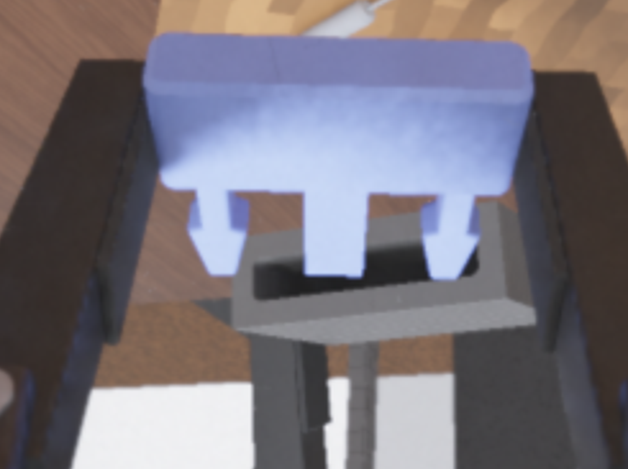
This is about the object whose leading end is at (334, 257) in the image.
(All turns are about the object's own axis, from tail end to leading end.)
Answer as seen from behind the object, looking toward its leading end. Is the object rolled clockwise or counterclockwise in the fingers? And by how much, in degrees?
0°

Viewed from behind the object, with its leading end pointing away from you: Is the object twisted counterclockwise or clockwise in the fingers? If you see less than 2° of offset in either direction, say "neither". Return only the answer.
neither

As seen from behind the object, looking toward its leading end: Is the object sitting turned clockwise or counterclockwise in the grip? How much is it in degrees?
0°
